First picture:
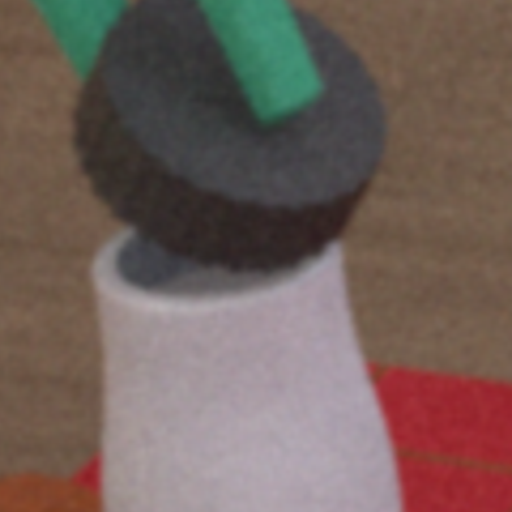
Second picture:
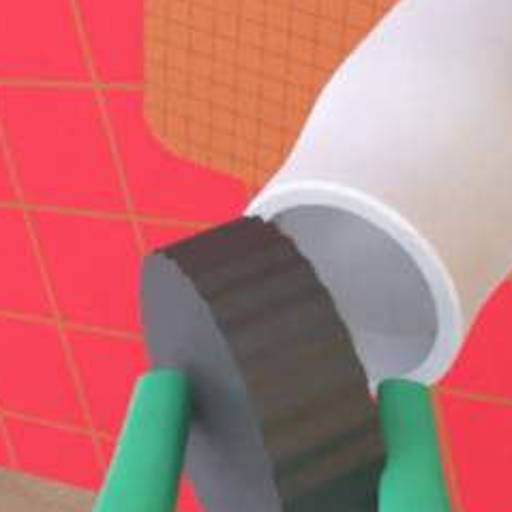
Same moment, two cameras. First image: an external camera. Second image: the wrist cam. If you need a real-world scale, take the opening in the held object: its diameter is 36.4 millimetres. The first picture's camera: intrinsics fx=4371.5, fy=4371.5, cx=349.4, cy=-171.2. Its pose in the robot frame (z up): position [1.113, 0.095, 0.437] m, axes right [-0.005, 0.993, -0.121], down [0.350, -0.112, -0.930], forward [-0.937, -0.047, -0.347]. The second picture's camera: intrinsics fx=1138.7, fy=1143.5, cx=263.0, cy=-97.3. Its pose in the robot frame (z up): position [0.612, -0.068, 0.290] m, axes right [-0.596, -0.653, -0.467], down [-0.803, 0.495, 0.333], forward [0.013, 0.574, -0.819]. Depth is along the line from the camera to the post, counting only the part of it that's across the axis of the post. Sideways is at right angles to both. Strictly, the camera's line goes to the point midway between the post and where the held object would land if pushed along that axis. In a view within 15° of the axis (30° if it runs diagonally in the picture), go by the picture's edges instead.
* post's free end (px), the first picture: (214,249)
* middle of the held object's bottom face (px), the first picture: (214,158)
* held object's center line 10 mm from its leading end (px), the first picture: (237,110)
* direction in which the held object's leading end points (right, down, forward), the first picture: [-0.33, 0.70, 0.63]
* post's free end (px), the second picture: (340,293)
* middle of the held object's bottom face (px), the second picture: (299,371)
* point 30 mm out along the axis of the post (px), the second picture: (234,452)
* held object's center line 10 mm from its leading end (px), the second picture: (230,402)
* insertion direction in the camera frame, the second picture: [0.47, -0.33, 0.82]
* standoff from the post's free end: 13.0 mm
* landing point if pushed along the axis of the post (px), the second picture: (340,308)
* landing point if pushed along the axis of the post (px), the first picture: (226,242)

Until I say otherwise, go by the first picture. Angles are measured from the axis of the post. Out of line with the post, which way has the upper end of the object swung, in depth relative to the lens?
Toward the lens

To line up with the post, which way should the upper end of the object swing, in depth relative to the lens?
Away from the lens

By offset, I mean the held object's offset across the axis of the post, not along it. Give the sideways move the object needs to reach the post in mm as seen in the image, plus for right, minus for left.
-1.8 mm

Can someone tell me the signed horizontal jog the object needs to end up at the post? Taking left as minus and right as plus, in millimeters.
-1.8 mm

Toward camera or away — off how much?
1.7 mm away from the camera.

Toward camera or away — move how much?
1.7 mm toward the camera.

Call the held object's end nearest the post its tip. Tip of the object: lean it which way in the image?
Right

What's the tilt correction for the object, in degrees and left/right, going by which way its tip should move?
23.7° right
